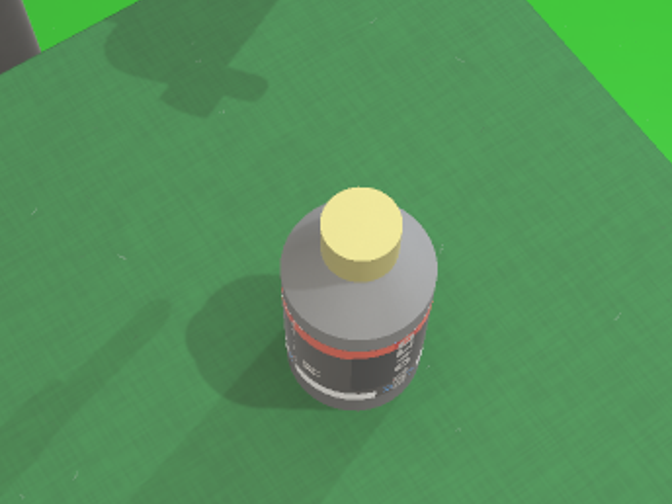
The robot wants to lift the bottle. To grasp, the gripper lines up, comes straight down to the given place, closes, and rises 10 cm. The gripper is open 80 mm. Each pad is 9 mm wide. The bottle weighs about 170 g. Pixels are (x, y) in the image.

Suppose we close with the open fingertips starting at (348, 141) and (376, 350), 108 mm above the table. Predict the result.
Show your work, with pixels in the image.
Way in: clear.
The fingers overlap it by 9 mm from their tips.
Width at the pads: 27 mm
Once gripped, the pads press on it head-on.
Weight: about 170 g
Center of mass: (356, 302), 1 mm horizontally from the middle of where it's gripped
The pads can hold that.
Answer: It's held firmly, and lifts cleanly.
